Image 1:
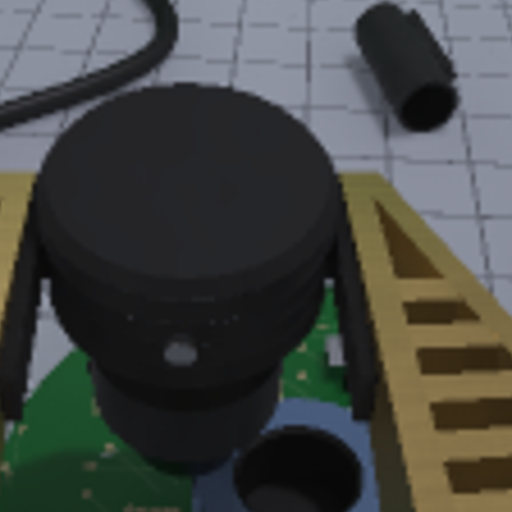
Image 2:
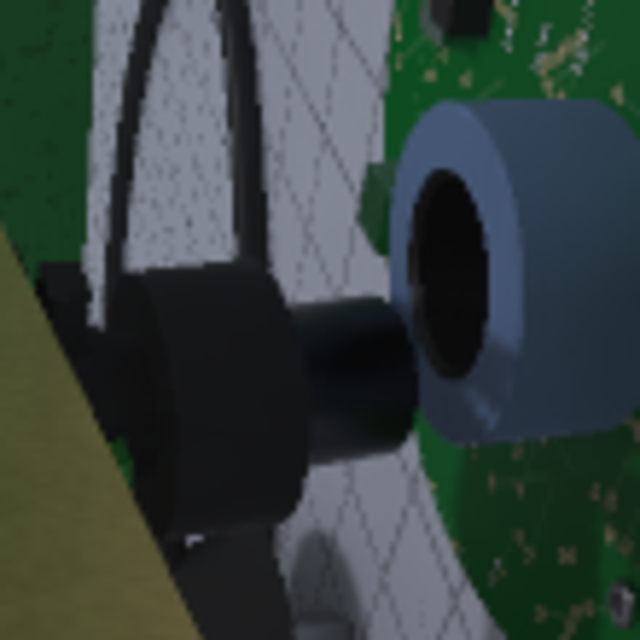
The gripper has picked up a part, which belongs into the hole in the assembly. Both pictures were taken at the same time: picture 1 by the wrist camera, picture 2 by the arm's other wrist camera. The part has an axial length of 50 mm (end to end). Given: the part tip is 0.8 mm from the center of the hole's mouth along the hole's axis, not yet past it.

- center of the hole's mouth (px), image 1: (298, 475)
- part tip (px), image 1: (186, 434)
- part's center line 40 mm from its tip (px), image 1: (187, 236)
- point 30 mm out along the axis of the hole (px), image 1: (317, 322)
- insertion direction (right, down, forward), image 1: [0.00, 0.86, 0.50]
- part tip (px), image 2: (384, 373)
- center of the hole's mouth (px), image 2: (445, 274)
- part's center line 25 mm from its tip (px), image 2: (121, 409)
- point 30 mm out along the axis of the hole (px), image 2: (84, 295)
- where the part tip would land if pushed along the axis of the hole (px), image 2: (393, 373)
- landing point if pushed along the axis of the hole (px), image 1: (186, 437)
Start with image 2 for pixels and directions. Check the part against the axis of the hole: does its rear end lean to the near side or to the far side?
near side
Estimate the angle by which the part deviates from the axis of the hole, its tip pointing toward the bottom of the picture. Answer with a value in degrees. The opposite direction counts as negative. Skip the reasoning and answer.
-3
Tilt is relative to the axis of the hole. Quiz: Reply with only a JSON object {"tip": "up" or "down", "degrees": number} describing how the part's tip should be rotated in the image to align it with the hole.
{"tip": "down", "degrees": 3}
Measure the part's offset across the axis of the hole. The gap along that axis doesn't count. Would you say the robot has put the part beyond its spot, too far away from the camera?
Yes
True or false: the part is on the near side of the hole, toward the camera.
False
